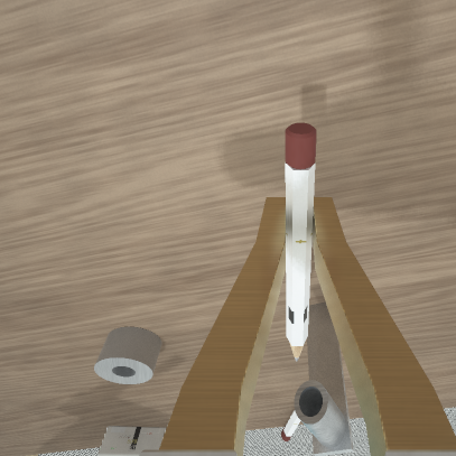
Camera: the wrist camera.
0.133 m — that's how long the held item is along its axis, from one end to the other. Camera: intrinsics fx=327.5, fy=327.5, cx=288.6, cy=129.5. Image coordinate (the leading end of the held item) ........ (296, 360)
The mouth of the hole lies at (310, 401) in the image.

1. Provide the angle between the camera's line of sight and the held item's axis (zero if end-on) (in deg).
28°
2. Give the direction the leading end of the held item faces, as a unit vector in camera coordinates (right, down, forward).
[0.00, 0.89, 0.46]
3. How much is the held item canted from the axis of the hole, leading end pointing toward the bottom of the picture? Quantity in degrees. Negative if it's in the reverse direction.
5
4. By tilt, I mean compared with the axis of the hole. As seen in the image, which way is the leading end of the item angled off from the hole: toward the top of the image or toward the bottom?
bottom
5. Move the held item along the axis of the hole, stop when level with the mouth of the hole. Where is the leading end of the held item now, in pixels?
(297, 362)
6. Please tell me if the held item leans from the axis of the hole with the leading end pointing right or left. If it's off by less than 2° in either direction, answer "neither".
Left
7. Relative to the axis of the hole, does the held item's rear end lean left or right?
Right
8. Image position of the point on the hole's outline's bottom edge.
(311, 416)
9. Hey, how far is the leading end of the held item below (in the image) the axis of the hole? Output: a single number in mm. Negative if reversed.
-17.0
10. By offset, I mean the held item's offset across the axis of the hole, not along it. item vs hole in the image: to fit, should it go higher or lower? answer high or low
low
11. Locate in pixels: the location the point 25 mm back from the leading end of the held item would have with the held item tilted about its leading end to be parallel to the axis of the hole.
(279, 336)
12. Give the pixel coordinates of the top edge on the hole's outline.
(310, 386)
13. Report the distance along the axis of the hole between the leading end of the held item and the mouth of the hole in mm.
1.8 mm
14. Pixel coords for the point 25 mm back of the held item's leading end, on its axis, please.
(297, 330)
